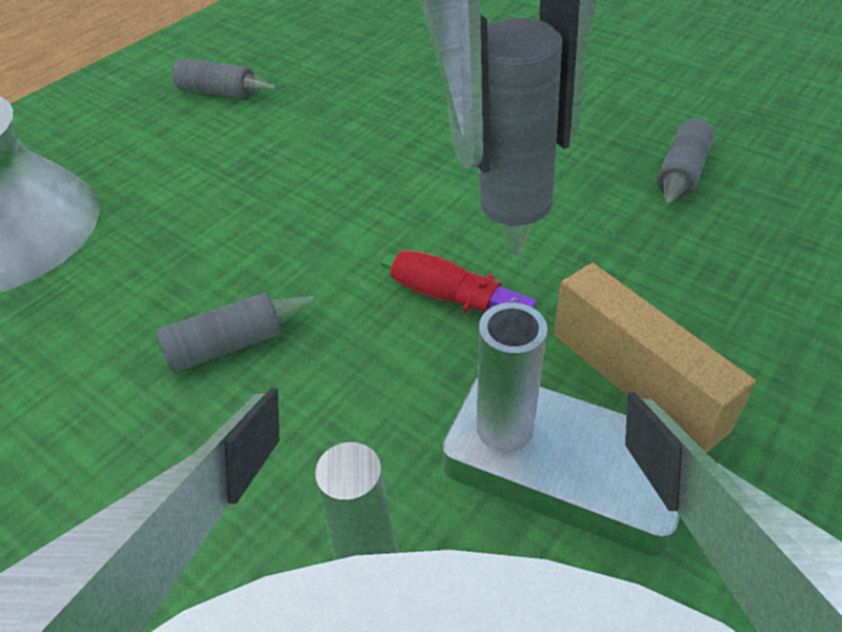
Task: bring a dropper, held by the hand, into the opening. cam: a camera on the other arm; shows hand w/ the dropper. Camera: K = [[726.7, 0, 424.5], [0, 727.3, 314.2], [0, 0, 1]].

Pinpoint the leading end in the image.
[516, 253]
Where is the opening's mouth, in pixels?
[513, 327]
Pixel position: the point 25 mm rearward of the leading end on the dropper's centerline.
[516, 176]
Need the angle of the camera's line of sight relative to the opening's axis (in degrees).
42
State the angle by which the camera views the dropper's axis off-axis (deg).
46
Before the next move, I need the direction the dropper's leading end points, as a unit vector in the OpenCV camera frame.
[0.09, 0.66, 0.75]
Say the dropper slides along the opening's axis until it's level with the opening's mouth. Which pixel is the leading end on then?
[511, 311]
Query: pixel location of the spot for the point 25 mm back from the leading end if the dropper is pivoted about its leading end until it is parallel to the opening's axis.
[522, 174]
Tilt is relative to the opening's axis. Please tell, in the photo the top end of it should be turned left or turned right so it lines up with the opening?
right
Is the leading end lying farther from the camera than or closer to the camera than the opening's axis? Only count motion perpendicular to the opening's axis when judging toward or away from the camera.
Farther
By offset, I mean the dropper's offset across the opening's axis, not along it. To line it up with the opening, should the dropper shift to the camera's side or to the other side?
the camera's side
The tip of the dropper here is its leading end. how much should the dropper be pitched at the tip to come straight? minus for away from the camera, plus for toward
+2°
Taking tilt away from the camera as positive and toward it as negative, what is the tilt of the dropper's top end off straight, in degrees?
-2°
